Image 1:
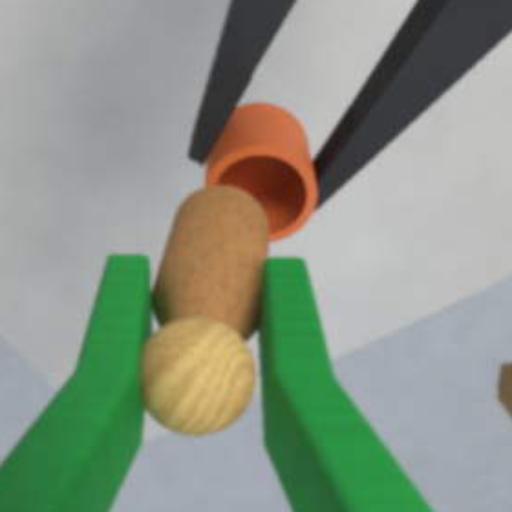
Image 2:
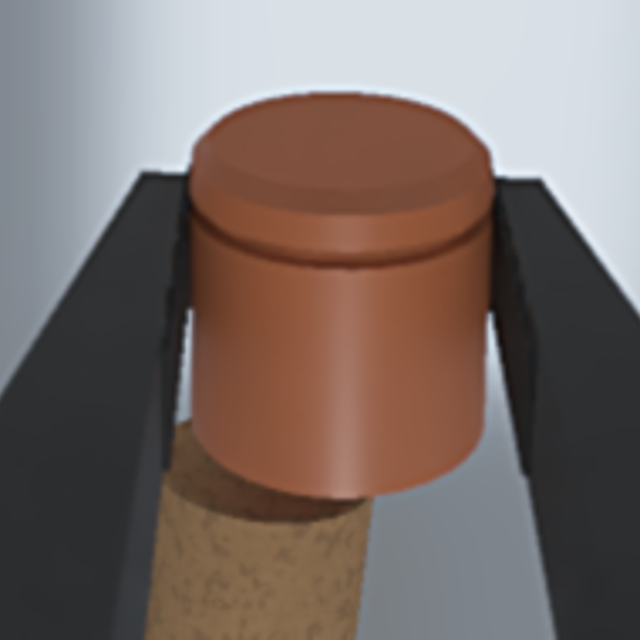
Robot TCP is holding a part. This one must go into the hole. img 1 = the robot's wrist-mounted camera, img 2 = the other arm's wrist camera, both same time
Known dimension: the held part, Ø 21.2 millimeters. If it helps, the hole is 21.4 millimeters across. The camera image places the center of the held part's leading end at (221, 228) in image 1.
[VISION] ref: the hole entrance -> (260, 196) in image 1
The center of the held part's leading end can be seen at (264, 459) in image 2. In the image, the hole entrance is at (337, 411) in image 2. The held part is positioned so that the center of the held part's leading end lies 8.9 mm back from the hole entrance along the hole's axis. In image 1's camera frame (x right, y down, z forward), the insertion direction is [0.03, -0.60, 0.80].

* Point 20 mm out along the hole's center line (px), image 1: (263, 245)
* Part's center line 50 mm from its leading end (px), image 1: (198, 358)
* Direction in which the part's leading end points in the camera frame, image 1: [0.09, -0.48, 0.87]
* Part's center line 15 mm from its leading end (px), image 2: (245, 611)
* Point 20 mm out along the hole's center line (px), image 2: (334, 612)
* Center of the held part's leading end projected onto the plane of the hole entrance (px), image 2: (264, 372)
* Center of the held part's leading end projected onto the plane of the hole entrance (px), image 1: (221, 207)

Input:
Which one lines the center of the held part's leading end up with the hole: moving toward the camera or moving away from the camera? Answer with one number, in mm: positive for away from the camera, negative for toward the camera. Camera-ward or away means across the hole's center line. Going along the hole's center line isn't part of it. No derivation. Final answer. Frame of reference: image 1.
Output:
-2.9

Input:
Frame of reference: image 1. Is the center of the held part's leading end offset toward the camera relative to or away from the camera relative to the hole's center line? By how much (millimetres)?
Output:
Away, 2.9 mm

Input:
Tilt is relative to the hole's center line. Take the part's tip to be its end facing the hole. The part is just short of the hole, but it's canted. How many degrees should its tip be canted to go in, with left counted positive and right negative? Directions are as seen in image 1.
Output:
+3°

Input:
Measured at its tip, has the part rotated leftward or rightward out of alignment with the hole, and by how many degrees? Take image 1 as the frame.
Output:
Rightward, 3°

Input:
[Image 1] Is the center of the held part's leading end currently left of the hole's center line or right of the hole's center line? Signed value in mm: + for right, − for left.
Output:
-8.9

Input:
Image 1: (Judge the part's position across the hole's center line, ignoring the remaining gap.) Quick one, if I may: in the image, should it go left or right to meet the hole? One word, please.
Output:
right

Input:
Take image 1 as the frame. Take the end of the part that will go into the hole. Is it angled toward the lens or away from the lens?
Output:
Away from the lens
